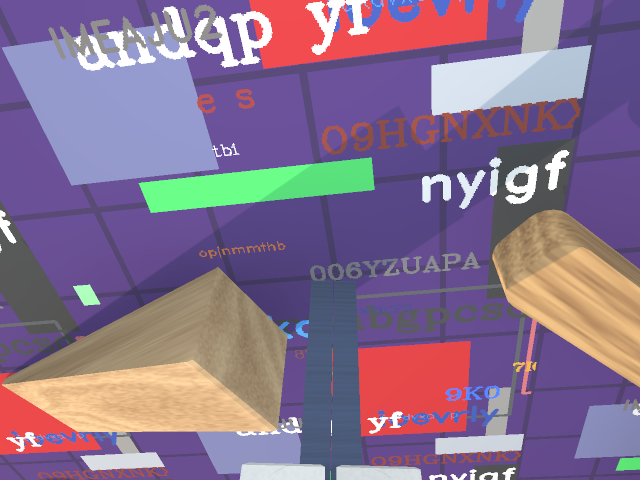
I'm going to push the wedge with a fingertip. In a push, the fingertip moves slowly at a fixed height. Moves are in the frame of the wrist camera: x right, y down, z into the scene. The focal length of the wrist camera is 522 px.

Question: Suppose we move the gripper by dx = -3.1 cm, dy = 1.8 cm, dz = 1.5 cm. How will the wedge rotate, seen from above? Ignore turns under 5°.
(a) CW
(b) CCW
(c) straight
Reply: c

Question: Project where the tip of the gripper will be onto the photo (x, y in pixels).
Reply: (236, 351)

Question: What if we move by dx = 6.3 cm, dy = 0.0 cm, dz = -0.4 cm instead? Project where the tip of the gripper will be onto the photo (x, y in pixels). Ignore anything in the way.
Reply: (550, 304)

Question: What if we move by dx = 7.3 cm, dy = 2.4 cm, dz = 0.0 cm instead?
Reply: (577, 385)

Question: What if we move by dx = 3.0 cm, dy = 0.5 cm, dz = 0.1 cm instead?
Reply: (433, 320)
